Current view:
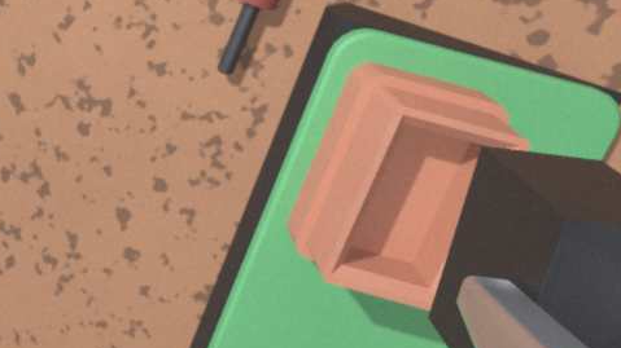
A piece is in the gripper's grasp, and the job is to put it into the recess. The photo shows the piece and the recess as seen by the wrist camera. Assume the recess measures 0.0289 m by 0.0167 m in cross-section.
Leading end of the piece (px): (510, 242)
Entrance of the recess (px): (422, 213)
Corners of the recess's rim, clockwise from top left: (409, 127), (504, 153), (433, 294), (344, 269)
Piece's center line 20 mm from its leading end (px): (579, 313)
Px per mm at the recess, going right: 5.9
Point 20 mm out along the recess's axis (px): (465, 266)
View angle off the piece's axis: 34°
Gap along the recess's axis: 28 mm
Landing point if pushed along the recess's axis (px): (440, 169)
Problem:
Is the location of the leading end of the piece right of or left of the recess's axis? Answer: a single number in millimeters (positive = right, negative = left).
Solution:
2
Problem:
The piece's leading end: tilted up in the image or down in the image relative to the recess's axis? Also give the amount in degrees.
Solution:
0°
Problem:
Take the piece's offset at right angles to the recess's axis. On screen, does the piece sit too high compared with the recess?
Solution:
Yes
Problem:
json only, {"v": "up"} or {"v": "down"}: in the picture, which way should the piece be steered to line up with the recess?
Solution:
{"v": "down"}
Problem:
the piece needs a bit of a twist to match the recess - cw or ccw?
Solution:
cw
